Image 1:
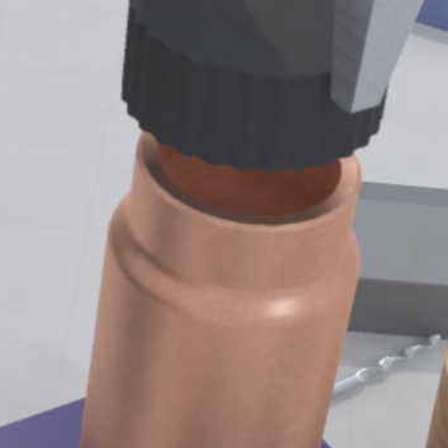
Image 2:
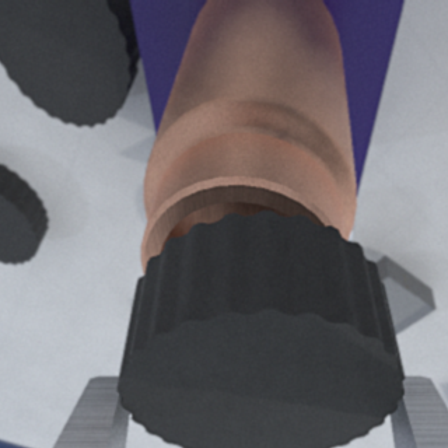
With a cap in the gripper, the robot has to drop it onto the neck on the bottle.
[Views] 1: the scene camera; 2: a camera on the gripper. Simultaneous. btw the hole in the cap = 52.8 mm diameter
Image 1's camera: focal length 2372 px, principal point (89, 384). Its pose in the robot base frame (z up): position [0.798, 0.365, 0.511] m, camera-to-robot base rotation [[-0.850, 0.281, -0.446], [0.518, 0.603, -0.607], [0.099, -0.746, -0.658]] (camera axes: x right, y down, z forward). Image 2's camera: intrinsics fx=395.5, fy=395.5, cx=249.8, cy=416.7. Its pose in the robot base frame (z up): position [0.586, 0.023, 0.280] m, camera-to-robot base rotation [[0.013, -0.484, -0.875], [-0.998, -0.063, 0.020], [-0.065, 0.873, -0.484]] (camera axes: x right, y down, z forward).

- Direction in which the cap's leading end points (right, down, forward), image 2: [0.00, -0.88, 0.48]
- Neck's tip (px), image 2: (242, 281)
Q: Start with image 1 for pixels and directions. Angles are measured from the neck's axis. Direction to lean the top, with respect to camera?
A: Toward the camera.
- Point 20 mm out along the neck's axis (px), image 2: (236, 343)
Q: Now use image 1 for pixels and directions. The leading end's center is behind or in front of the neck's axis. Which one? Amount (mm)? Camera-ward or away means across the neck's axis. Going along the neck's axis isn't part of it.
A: 5 mm behind
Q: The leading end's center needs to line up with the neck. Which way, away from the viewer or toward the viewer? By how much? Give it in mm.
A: 5 mm toward
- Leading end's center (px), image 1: (251, 100)
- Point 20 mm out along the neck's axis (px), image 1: (262, 84)
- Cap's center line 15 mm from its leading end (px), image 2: (259, 375)
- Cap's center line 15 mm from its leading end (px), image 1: (259, 41)
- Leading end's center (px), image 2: (259, 324)
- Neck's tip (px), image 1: (249, 158)
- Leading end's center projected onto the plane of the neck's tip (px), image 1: (244, 144)
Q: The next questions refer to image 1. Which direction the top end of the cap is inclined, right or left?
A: It is inclined to the left.
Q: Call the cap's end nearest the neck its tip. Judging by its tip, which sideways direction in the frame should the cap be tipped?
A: Left
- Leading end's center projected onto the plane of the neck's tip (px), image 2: (261, 288)
